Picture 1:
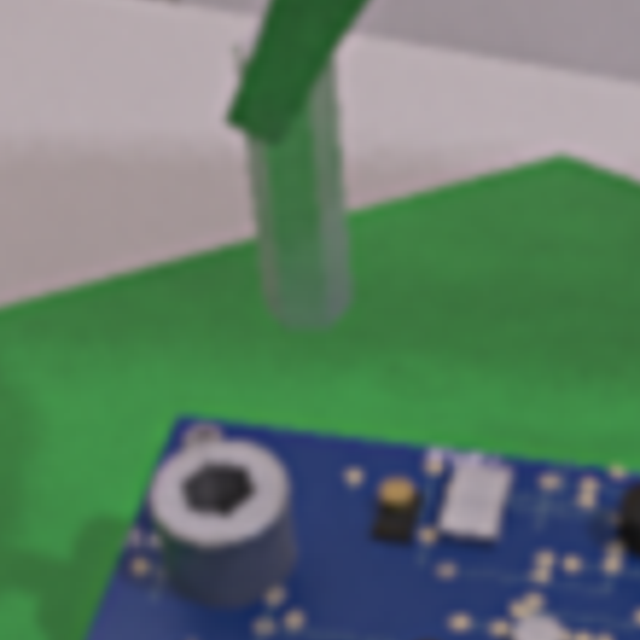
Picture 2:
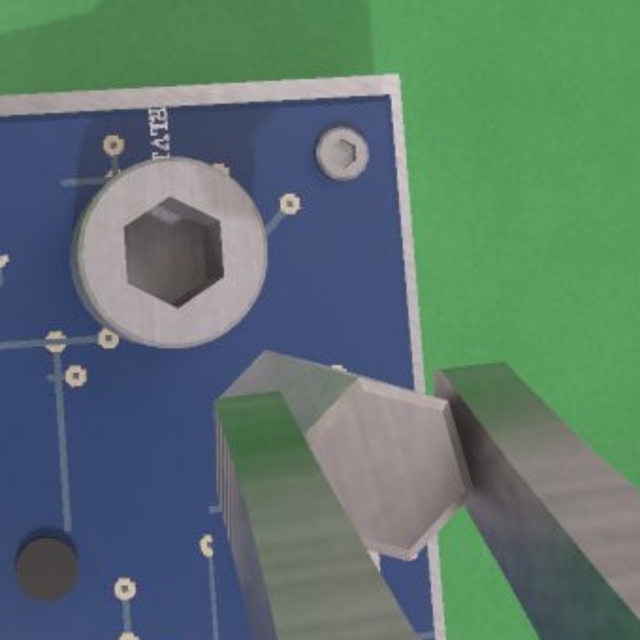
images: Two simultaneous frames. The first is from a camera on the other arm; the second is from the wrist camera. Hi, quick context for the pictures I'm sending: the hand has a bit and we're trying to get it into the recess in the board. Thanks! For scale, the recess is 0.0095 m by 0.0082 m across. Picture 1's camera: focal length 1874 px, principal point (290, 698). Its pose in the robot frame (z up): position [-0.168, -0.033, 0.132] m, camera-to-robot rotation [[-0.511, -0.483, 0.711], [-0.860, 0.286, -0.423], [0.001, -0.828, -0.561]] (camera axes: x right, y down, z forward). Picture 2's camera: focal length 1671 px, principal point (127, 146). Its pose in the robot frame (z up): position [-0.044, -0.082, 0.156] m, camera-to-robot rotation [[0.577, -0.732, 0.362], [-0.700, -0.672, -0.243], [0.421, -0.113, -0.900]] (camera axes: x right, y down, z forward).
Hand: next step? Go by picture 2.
Turn the bit 12 degrees clockwise, as seen from its tail end. Shift the bit 4.2 mm left and 12.1 mm up in the image. Then guide it straight in.
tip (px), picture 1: (308, 306)
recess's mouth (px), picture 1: (217, 488)
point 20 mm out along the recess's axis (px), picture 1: (195, 361)
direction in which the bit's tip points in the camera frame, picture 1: [0.08, 0.57, 0.82]
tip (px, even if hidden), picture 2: (282, 415)
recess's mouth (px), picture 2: (173, 252)
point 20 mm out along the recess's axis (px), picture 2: (206, 241)
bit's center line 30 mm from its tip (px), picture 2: (375, 464)
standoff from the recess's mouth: 26.5 mm
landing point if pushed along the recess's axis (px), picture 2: (224, 396)
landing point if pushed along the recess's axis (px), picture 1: (327, 480)
